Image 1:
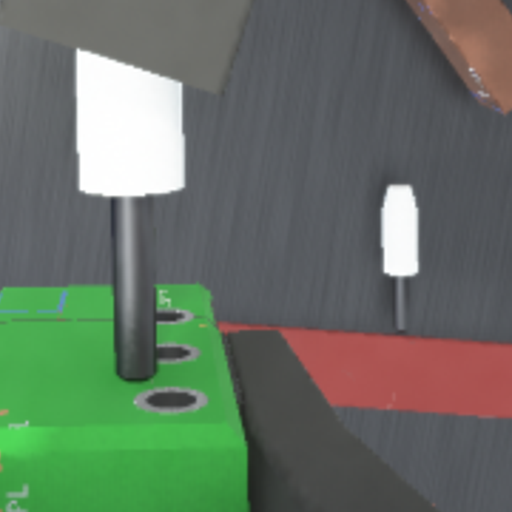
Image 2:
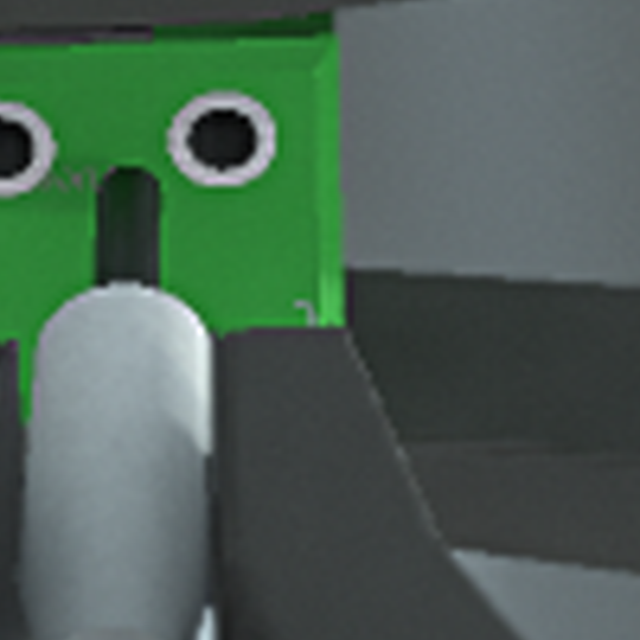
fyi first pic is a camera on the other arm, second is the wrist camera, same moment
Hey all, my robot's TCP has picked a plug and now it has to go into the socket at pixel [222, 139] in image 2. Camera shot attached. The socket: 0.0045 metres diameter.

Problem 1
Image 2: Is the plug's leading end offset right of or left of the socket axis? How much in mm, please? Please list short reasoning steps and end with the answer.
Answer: Leading end at (129, 188), socket at (222, 139)
Gap along the axis ≈ 0.2 mm
Pushed straight in, it lands at (129, 186)
Its miss has a component of 93.3 px left
Scale that way ≈ 16.24 px/mm
Offset = 93.3 / 16.24 = 5.7 mm
=> 5.7 mm left

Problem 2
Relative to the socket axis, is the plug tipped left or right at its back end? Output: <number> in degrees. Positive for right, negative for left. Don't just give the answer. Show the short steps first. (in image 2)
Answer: Leading end at (129, 188)
30 mm back along its center line: (119, 499)
If it were straight, that would be at (119, 499)
The difference has a component of 0.0 px left
At about 19.75 px/mm, that's 0.0 / 19.75 = 0.0 mm
Its back end leans asin(0.0 / 30) = 0° that way
=> 0

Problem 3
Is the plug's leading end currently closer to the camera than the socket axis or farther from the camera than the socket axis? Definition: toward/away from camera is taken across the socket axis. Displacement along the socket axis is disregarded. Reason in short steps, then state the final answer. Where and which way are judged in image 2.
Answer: Image 2: leading end at (129, 188), socket at (222, 139)
Image 1: leading end at (136, 377), socket at (171, 400)
Let g be the gap along the axis, d the offset away from image 2's camera, and s the offset to the right in image 2
s ≈ -5.7 mm
In image 2 it looks 2.8 mm out along the axis: 0.5 g + 0.86 d + 0.03 s = 2.8
In image 1 it looks 2.1 mm out along the axis: 0.94 g + 0.01 d - 0.33 s = 2.1
Solving: g = 0.2 mm, d = 3.3 mm
=> Farther
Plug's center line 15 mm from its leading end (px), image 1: (132, 218)
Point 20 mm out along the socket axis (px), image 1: (165, 174)
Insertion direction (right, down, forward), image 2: [-0.02, -0.36, 0.93]
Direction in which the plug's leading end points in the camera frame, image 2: [-0.02, -0.36, 0.93]
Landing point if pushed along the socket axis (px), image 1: (136, 379)
